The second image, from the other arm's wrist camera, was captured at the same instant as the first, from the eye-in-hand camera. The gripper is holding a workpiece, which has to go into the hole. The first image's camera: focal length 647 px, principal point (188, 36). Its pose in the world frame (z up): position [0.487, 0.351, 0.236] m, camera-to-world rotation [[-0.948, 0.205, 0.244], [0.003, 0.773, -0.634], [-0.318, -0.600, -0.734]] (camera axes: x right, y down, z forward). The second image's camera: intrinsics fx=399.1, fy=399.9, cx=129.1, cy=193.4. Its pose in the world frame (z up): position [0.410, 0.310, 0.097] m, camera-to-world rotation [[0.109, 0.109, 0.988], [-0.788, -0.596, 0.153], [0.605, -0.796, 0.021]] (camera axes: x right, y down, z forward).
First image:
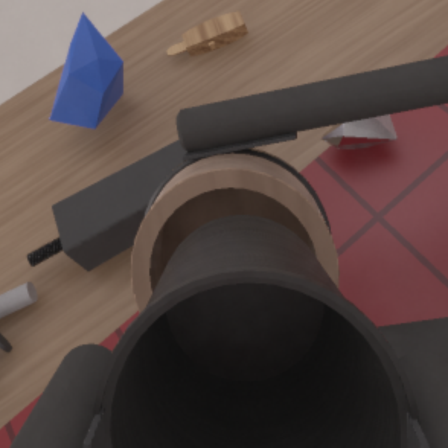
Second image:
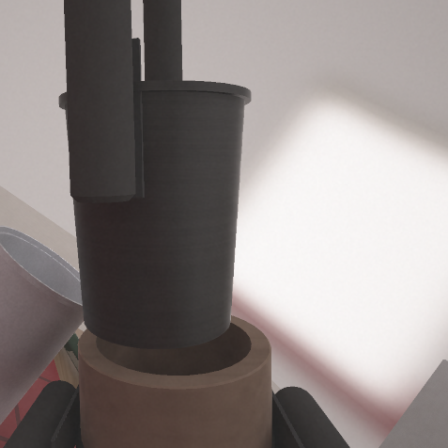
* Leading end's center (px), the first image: (243, 298)
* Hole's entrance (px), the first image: (233, 273)
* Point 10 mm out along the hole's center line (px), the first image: (232, 286)
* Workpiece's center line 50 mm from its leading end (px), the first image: (251, 404)
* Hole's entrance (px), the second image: (172, 337)
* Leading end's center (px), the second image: (156, 314)
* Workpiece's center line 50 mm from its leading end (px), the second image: (153, 134)
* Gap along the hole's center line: 7.0 mm
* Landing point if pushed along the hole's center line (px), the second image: (156, 339)
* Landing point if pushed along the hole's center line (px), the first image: (243, 288)
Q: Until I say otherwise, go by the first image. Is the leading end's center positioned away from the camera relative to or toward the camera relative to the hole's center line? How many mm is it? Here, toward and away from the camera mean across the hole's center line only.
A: Away, 3.7 mm
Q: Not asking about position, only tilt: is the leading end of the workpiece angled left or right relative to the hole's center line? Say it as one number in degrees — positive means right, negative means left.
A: -1.8
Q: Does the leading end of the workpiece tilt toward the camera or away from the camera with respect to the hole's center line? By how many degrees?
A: Away, 1.1°
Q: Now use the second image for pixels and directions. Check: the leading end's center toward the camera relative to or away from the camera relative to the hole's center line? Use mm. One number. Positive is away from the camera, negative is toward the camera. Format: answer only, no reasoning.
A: -1.7
